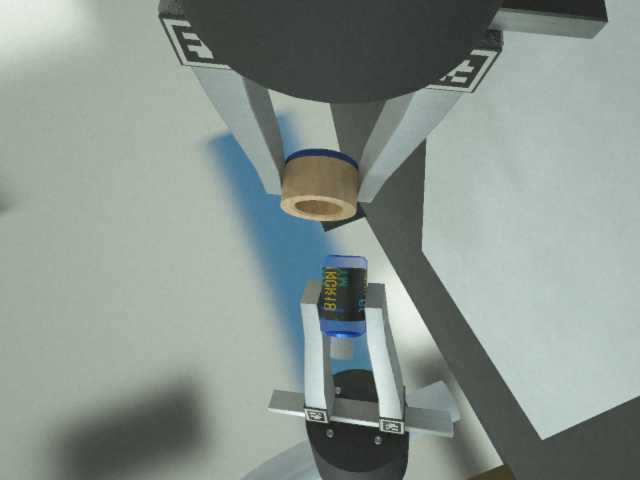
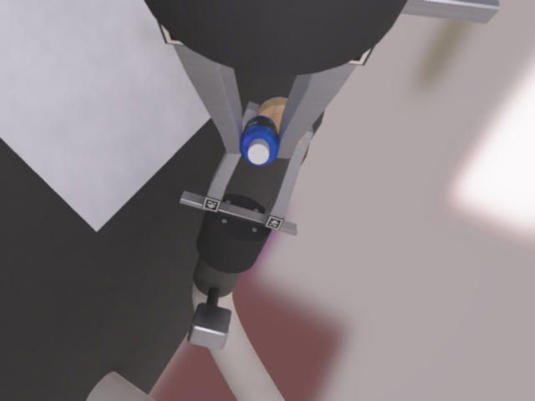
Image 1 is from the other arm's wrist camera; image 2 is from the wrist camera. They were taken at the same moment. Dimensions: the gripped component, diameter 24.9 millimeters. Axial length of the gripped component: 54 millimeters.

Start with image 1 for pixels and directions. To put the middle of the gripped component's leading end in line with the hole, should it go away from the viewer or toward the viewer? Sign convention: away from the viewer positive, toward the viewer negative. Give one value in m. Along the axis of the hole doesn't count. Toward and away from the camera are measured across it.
-0.0040
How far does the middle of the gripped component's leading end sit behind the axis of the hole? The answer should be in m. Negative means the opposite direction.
0.0040
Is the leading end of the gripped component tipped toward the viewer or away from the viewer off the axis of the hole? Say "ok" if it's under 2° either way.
Toward
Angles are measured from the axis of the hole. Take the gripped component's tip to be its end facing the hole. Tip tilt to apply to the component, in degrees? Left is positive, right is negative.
-2°
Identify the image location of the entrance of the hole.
(318, 209)
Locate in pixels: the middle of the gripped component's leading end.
(345, 256)
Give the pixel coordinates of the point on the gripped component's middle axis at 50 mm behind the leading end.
(342, 349)
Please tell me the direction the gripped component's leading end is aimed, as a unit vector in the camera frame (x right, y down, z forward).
[0.04, -1.00, 0.09]
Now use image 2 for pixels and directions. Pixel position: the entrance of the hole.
(279, 130)
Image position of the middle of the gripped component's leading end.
(260, 131)
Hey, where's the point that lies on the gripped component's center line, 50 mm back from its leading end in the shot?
(258, 152)
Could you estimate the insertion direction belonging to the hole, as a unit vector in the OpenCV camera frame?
[0.00, -0.59, 0.81]
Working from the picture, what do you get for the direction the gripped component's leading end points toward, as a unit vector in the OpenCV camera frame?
[-0.01, -0.46, 0.89]
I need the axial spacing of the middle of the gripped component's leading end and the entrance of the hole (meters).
0.0246 m
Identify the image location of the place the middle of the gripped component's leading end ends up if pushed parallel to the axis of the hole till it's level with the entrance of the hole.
(261, 119)
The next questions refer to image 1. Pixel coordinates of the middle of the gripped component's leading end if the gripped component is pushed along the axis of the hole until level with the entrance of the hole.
(347, 213)
